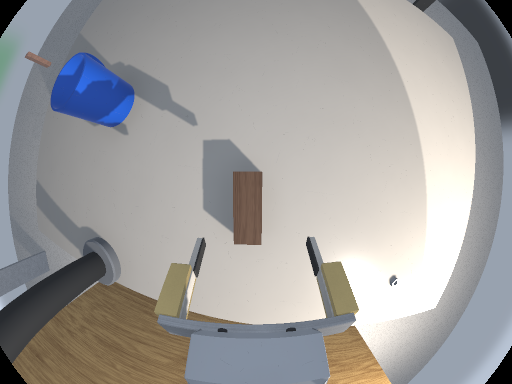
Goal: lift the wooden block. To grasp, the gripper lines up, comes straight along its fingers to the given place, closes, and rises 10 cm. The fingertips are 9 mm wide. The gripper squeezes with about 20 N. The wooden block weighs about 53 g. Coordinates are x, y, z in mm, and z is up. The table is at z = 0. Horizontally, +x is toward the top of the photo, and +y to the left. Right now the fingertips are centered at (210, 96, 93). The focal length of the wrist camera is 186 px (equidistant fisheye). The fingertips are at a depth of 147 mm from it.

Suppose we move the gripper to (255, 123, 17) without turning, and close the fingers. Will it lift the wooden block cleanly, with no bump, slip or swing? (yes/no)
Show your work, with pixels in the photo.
Open fingertips: (198, 183) and (268, 182)
Their height above the table: 17 mm
Way in: clear.
The fingers overlap it by 19 mm from their tips.
Width at the pads: 35 mm
Once gripped, the pads press on it about 5° from head-on.
Weight: about 53 g
Center of mass: (248, 207)
The pads can hold that.
Answer: yes
